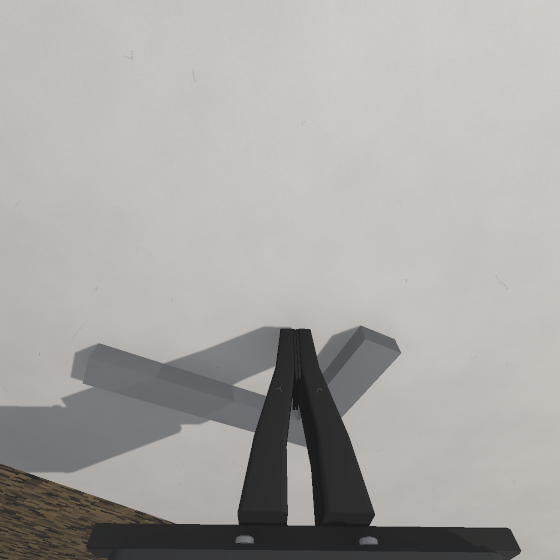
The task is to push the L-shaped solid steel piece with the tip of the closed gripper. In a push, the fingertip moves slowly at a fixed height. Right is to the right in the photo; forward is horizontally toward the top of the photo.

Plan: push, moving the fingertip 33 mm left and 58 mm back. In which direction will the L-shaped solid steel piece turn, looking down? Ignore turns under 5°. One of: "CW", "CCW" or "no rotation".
no rotation

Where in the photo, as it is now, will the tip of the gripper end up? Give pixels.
[236, 417]

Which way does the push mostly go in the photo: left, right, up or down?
down

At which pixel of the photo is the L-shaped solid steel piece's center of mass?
[257, 394]

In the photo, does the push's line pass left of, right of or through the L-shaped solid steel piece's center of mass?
Through it

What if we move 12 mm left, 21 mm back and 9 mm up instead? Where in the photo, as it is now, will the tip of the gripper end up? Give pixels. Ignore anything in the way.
[270, 389]

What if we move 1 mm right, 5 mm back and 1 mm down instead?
[296, 350]
